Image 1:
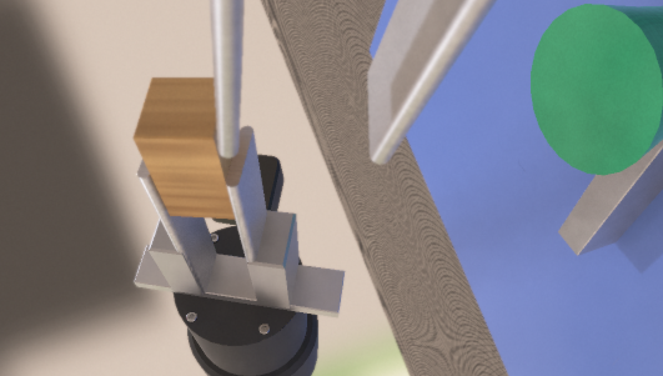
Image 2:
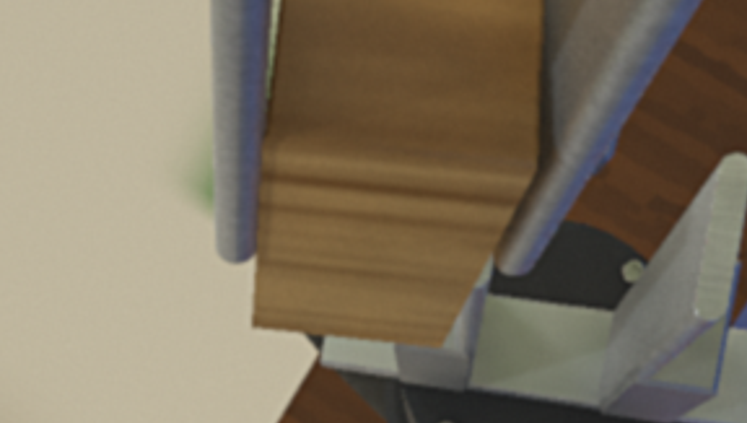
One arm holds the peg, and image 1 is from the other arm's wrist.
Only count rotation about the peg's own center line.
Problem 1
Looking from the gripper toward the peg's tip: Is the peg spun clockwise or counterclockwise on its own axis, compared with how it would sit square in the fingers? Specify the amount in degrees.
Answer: 4° clockwise

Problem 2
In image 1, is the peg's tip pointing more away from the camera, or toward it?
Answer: toward

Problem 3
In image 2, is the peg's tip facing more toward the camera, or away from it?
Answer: away
